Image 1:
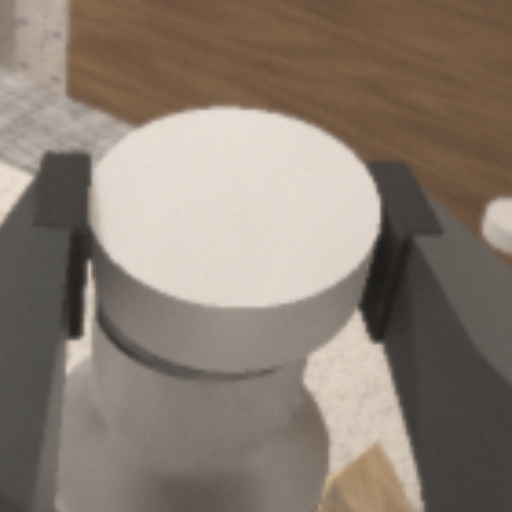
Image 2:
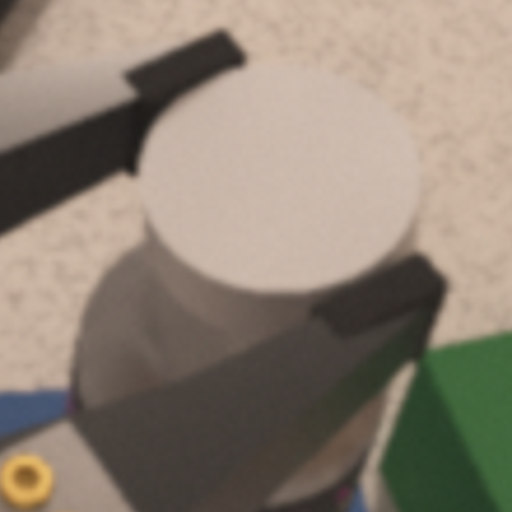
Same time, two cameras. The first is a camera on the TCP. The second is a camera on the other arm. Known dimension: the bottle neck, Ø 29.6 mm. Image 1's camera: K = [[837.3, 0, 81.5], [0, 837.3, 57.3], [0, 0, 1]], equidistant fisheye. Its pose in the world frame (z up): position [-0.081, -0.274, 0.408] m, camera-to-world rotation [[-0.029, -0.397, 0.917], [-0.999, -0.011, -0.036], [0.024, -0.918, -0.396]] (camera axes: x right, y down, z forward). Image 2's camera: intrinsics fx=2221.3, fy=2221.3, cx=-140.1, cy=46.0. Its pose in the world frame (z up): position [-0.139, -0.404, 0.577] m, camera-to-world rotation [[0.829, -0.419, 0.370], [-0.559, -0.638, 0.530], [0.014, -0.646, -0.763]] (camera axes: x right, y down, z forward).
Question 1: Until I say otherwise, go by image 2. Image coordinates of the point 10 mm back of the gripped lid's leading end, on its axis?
(279, 181)

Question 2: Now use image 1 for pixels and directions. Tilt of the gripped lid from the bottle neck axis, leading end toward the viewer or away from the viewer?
Away

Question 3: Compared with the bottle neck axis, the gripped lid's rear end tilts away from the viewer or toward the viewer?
Toward

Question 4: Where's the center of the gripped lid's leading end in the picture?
(228, 263)

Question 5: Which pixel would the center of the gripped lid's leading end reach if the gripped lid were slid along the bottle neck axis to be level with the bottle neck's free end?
(223, 299)

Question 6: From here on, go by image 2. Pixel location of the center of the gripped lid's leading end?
(280, 225)

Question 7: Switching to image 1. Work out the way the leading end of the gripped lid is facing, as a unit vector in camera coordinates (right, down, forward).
[0.05, 0.84, 0.54]

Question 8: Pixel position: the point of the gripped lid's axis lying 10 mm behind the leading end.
(233, 205)

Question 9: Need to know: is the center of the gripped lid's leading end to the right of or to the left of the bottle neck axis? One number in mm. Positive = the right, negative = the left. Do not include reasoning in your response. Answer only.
2.1

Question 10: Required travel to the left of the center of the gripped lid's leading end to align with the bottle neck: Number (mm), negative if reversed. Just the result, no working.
2.1

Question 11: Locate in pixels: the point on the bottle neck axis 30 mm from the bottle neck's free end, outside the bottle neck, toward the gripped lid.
(232, 92)

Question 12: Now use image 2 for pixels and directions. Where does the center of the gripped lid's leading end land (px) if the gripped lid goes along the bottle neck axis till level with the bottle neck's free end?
(273, 252)

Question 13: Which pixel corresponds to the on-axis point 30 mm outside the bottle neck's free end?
(300, 97)

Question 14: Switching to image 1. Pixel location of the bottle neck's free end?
(206, 299)

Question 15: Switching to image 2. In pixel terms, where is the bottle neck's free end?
(263, 240)

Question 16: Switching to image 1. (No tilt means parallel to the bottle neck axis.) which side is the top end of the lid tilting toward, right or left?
left

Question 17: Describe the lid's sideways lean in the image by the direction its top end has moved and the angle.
Left, 2°

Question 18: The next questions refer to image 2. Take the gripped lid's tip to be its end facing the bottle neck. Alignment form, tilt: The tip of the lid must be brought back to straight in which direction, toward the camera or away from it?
The tip must be brought back 4° toward the camera.
